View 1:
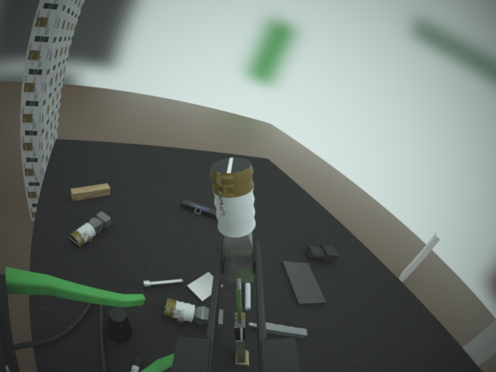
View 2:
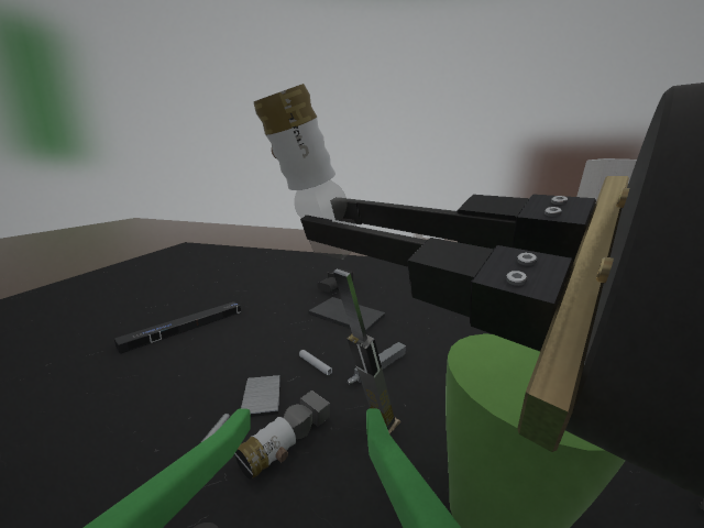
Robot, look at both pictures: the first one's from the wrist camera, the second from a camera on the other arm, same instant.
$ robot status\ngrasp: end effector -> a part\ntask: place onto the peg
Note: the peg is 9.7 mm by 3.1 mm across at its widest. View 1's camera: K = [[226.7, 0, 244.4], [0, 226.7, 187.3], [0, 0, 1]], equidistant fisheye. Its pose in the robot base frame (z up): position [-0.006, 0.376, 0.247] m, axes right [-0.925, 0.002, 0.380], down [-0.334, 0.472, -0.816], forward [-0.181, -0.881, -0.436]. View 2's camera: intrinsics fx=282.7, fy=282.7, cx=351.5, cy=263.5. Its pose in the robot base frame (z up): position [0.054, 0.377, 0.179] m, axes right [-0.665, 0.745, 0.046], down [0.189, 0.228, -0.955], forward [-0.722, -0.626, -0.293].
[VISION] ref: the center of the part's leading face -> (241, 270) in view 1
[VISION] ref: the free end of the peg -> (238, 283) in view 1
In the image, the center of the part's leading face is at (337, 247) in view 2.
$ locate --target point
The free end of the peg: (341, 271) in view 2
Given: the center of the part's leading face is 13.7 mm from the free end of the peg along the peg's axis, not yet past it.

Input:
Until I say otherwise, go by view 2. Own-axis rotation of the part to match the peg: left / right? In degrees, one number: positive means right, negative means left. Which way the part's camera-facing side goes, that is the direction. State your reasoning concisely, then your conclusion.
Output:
Across its leading end, its midline runs from (327, 256) to (346, 239)
Matched to the peg, that would run from (327, 256) to (346, 239)
So it's rolled about 0°
Answer: 0

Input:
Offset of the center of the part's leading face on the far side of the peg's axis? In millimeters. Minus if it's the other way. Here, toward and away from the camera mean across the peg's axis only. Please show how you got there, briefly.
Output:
View 2: leading end at (337, 247), peg at (341, 271)
View 1: leading end at (241, 270), peg at (238, 283)
Let g be the gap along the axis, d the offset away from view 2's camera, and s the offset to the right in view 2
s ≈ 1.4 mm
In view 2 it looks 12.1 mm out along the axis: 0.83 g + 0.56 d = 12.1
In view 1 it looks 2.0 mm across the axis (right is positive): 0.66 d + 0.75 s = 2.0
Solving: g = 13.6 mm, d = 1.4 mm
Answer: 1.4

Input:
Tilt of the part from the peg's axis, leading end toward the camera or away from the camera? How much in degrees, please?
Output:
0 degrees

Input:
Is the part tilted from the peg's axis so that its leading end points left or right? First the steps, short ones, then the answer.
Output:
Leading end at (337, 247)
50 mm back along its center line: (298, 146)
If it were straight, that would be at (308, 143)
The difference has a component of 9.5 px left
At about 2.46 px/mm, that's 9.5 / 2.46 = 3.9 mm
Its back end leans asin(3.9 / 50) = 4° that way, so its leading end points right
Answer: Right

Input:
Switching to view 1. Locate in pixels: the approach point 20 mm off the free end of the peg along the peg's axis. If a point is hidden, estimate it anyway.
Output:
(237, 263)

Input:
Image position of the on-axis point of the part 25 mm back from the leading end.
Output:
(238, 239)

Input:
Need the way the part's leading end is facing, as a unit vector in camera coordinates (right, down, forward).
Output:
[0.06, 0.90, 0.43]

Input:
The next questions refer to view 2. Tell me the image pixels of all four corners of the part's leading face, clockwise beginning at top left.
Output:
(313, 252), (332, 236), (362, 242), (343, 260)

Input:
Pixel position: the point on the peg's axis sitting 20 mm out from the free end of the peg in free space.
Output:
(331, 238)

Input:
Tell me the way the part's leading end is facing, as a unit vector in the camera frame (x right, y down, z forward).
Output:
[0.28, 0.79, 0.55]

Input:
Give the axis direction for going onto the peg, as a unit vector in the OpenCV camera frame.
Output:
[0.21, 0.81, 0.55]

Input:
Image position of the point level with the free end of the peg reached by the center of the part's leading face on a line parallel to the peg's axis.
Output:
(343, 269)

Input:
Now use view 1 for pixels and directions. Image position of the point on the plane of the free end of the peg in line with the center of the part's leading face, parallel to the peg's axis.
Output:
(241, 283)

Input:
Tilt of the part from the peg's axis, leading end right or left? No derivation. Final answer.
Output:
Right

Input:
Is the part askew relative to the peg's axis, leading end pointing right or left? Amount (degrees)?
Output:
3 degrees right
